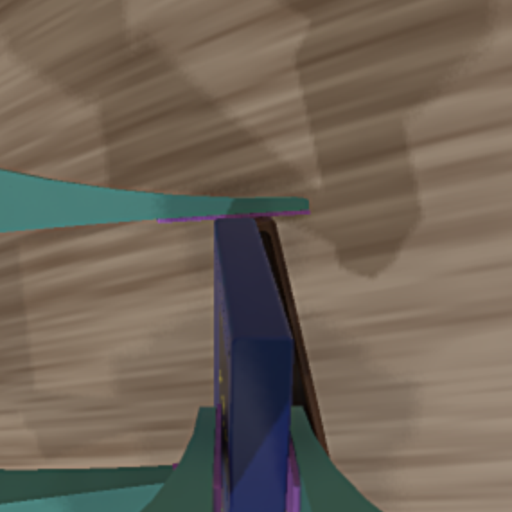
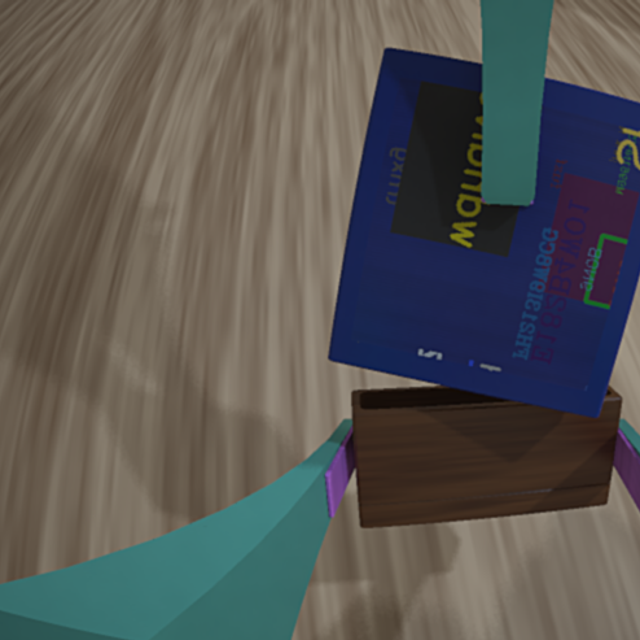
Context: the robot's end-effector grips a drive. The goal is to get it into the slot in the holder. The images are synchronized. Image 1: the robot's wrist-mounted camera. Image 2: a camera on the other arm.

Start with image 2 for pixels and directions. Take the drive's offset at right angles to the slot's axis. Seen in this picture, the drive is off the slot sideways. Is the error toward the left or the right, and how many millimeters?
Toward the left, 4.8 mm

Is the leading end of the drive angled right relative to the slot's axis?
no

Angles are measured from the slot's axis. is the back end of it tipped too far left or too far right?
right

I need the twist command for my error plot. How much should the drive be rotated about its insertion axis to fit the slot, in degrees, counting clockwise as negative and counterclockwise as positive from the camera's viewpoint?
13.7°

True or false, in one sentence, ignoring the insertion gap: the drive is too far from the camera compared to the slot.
False, it is not too far from the camera.

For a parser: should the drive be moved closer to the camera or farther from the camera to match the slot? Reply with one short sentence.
It should be moved farther from the camera.

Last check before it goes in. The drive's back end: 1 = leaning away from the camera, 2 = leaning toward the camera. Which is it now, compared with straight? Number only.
1

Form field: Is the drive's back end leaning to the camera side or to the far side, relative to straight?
The back end leans 2.0° to the far side.
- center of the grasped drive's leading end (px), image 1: (234, 341)
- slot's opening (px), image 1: (277, 355)
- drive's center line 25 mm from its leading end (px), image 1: (242, 399)
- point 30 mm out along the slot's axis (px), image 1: (289, 398)
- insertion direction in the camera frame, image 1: [0.02, -0.24, 0.97]
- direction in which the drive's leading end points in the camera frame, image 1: [-0.02, -0.41, 0.91]
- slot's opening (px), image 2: (488, 393)
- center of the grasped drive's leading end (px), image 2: (464, 383)
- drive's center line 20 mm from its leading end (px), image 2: (487, 280)
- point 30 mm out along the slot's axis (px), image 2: (493, 249)
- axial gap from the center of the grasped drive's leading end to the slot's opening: 5.9 mm
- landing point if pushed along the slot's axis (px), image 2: (463, 411)
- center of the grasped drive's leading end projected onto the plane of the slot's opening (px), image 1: (233, 335)
